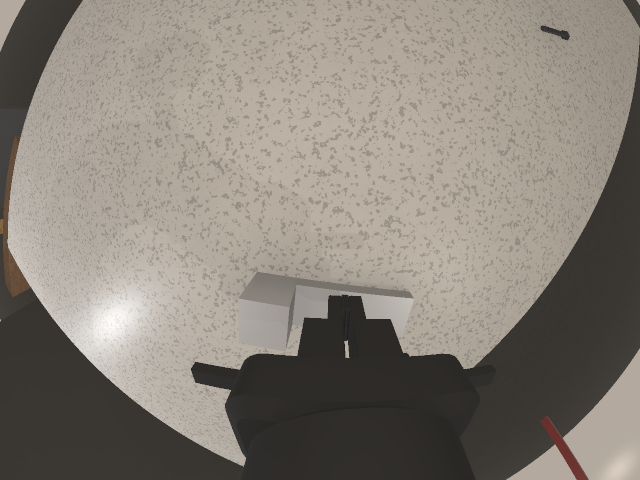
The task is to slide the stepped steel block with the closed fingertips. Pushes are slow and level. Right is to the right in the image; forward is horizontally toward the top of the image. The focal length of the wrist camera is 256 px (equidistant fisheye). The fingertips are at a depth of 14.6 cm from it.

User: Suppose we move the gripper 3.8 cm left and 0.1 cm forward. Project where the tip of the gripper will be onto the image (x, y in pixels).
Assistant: [280, 306]

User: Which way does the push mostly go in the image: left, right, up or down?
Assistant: left

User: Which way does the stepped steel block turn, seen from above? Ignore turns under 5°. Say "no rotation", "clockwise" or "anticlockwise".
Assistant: anticlockwise

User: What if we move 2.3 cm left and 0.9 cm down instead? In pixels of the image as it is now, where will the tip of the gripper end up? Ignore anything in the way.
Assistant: [305, 301]

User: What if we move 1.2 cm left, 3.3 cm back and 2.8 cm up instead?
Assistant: [322, 382]

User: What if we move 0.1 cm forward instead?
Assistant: [343, 308]

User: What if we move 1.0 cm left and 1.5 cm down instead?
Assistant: [327, 297]

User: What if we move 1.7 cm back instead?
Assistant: [342, 332]

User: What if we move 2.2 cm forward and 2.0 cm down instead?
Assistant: [343, 262]

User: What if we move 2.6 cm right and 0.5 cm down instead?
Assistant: [386, 305]
